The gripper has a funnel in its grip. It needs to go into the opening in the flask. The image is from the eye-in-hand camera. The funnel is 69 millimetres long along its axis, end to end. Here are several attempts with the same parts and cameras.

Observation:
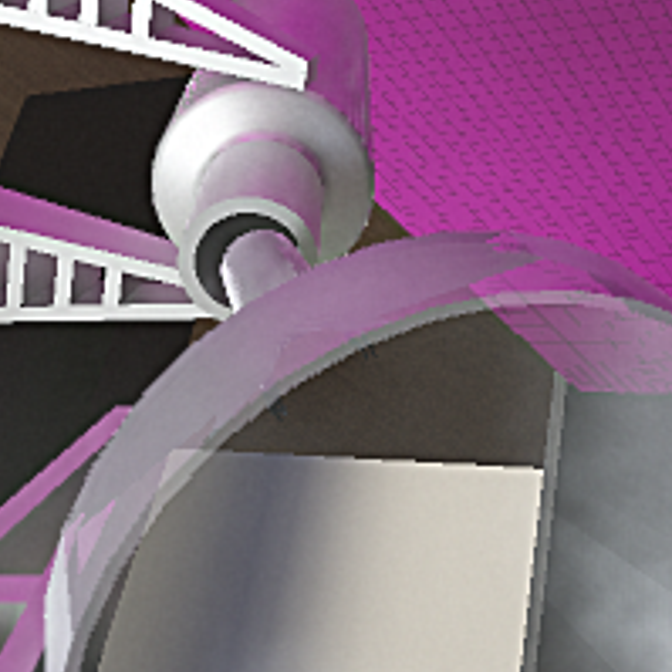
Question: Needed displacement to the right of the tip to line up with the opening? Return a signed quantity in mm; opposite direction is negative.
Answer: -1
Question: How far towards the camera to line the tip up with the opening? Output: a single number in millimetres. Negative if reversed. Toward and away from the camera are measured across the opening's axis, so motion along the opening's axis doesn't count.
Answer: -1
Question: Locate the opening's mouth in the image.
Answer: (248, 262)
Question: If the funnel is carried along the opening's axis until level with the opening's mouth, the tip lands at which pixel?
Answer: (262, 255)
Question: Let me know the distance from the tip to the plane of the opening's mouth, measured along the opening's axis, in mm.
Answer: 3 mm

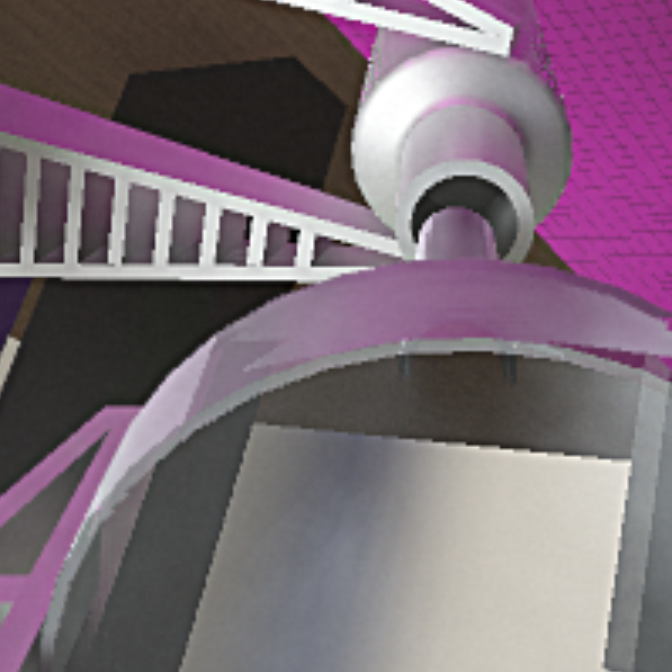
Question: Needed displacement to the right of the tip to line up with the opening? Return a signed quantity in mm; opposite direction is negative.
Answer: 1
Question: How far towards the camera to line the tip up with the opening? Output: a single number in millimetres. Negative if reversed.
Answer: 1
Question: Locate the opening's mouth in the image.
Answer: (464, 225)
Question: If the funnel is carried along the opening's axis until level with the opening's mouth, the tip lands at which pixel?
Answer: (456, 236)
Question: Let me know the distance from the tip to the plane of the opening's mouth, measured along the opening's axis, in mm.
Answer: 2 mm

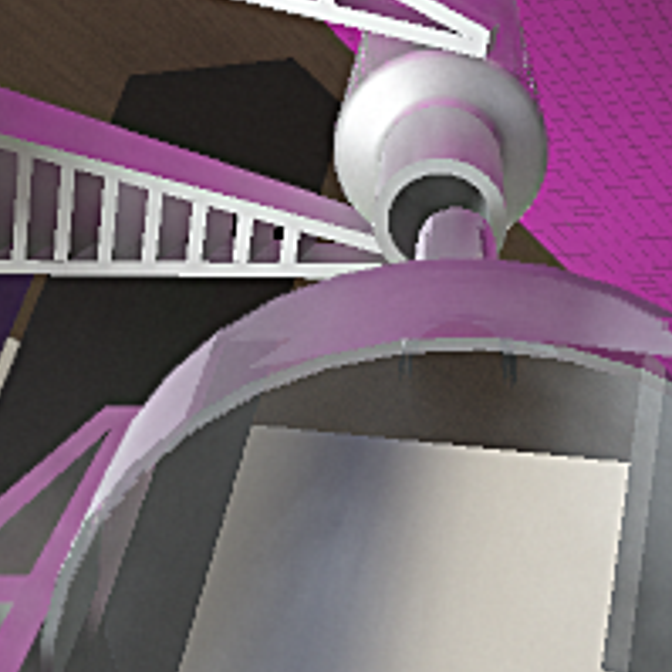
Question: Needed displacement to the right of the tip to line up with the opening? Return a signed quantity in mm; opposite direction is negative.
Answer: -2
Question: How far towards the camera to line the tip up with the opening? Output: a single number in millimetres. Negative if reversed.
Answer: 0
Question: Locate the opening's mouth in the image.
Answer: (439, 222)
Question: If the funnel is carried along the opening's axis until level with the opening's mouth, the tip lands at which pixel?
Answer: (456, 222)
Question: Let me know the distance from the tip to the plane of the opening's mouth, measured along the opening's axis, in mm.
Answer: 6 mm

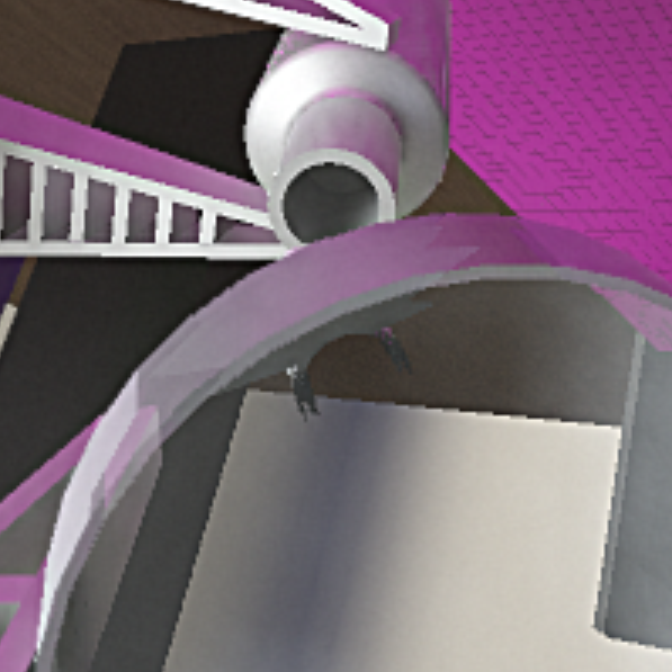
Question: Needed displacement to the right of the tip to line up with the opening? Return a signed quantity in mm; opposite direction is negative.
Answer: 1
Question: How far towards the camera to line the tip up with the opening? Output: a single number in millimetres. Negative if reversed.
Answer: 2
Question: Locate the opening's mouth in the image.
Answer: (331, 208)
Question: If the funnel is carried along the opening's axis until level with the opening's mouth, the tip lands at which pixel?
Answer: (323, 221)
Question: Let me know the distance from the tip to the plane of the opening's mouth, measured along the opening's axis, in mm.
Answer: 16 mm

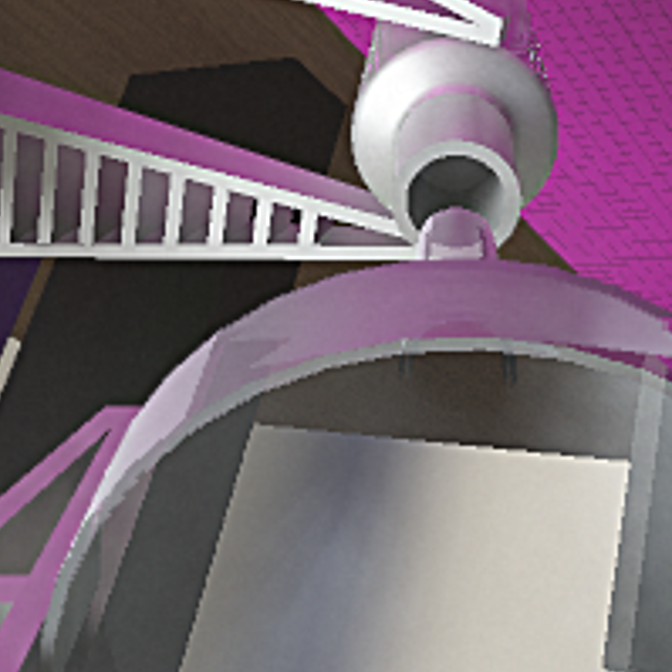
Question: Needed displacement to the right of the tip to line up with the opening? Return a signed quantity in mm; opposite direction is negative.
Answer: 0
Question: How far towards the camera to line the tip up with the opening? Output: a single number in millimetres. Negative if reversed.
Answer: 0
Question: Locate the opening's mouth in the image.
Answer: (456, 201)
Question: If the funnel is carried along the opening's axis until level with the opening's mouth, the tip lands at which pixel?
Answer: (456, 201)
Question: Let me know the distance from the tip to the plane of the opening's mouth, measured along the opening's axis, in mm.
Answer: 13 mm

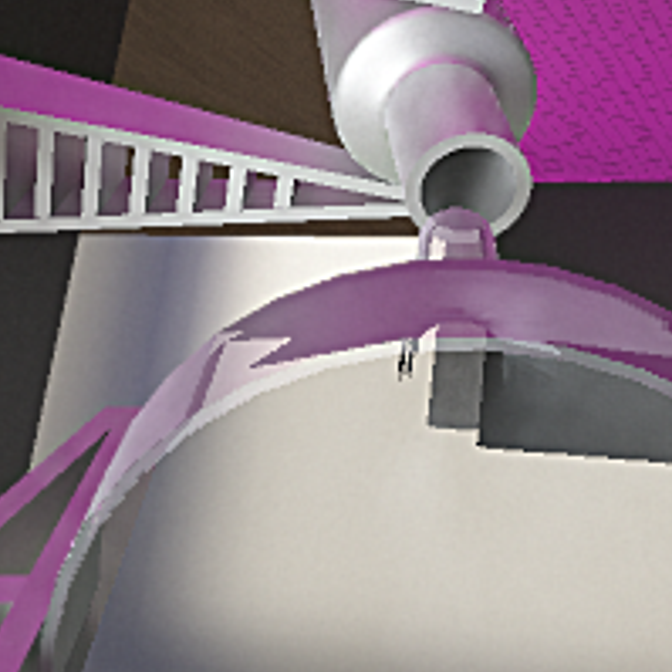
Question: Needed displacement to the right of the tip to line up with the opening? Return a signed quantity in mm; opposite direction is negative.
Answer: 4
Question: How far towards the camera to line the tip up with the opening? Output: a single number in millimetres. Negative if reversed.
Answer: -3
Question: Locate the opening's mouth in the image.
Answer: (468, 189)
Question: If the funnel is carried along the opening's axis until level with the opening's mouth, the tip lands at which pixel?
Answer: (436, 180)
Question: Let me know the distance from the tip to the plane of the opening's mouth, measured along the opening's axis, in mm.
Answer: 14 mm

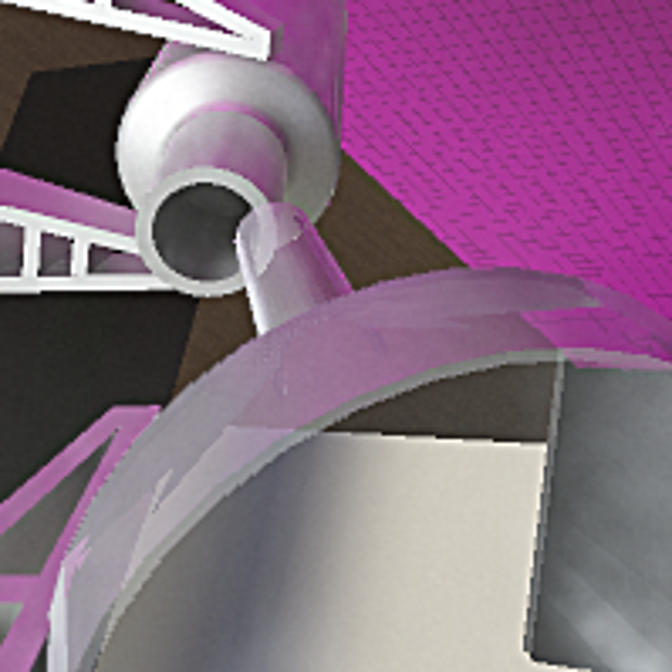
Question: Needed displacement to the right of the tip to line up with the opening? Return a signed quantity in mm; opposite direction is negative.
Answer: -8
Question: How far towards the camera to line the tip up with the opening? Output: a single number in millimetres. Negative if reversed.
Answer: -3
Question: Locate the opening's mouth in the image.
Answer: (206, 232)
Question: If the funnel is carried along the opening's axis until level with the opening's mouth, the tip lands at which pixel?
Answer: (276, 224)
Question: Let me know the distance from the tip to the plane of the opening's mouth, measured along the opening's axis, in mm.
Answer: 4 mm

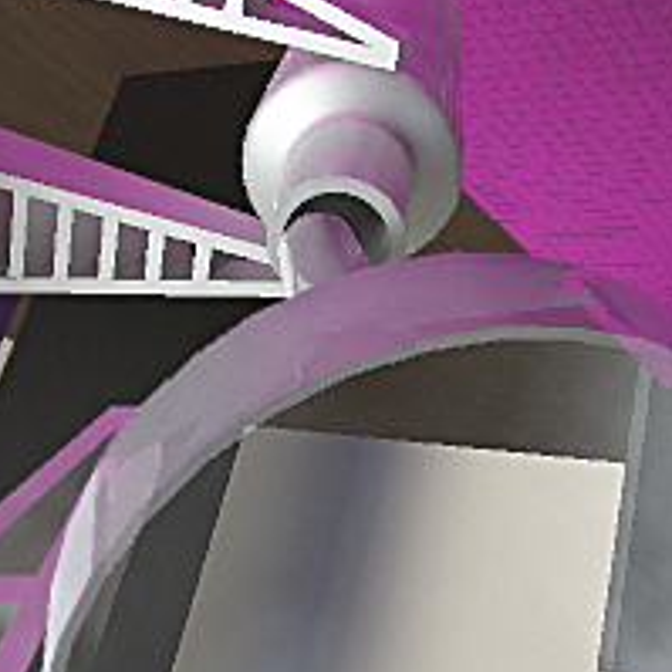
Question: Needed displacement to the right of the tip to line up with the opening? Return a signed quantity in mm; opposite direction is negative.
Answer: 2
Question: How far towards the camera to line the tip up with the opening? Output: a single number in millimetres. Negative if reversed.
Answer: 0
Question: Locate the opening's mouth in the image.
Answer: (336, 242)
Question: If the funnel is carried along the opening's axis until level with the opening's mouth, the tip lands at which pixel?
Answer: (319, 242)
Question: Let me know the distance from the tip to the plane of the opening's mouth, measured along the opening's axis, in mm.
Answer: 2 mm
